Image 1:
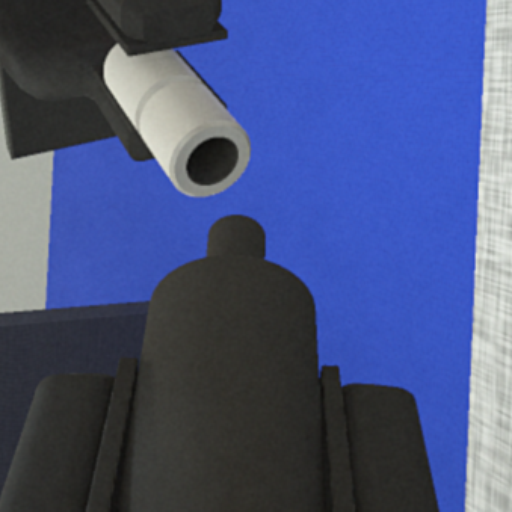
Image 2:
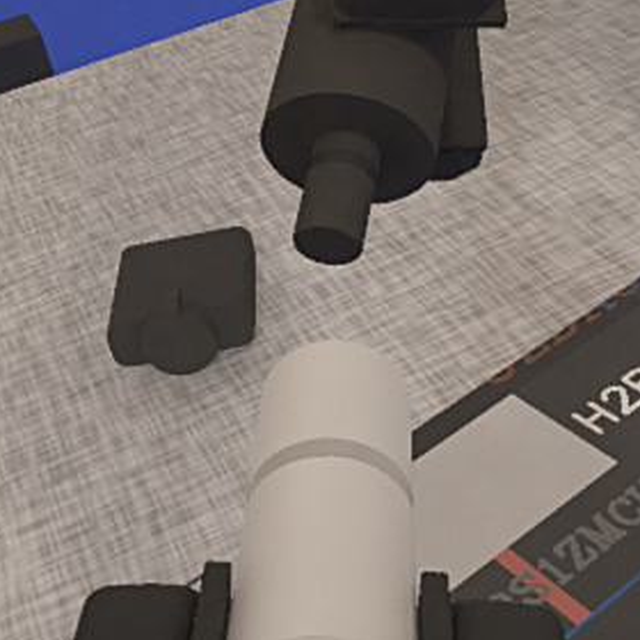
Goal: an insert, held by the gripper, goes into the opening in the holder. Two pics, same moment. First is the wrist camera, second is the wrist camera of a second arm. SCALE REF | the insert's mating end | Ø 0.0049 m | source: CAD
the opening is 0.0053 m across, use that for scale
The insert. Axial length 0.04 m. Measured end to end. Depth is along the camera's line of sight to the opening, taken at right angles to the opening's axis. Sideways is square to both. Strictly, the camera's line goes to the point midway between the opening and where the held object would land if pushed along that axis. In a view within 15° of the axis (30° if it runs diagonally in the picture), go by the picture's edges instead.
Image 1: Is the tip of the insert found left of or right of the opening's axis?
Left
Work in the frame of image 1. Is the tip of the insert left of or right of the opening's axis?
Left
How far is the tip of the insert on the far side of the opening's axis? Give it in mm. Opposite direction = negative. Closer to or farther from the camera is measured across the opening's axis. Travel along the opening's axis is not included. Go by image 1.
-2.6
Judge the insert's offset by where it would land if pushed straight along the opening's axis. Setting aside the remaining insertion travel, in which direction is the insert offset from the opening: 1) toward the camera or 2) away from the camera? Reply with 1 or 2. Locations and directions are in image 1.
1
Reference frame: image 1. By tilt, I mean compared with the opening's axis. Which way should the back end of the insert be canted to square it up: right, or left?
It should be canted right.
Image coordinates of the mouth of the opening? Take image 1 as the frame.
(212, 161)
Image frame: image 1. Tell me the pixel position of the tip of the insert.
(236, 234)
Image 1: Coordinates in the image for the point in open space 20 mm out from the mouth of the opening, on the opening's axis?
(309, 287)
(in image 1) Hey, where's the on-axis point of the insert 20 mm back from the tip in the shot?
(225, 455)
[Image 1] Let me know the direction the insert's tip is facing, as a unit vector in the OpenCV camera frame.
[0.00, -0.57, 0.82]
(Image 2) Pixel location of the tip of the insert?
(327, 246)
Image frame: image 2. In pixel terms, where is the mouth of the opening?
(335, 398)
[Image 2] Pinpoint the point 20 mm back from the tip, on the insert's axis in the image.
(371, 35)
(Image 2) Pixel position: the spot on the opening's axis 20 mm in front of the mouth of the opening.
(344, 235)
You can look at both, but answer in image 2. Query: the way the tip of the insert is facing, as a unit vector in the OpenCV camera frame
[-0.15, 0.79, -0.59]
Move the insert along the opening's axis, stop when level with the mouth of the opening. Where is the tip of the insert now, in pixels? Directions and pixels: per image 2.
(318, 353)
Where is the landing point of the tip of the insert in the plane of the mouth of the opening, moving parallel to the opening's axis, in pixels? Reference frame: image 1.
(182, 158)
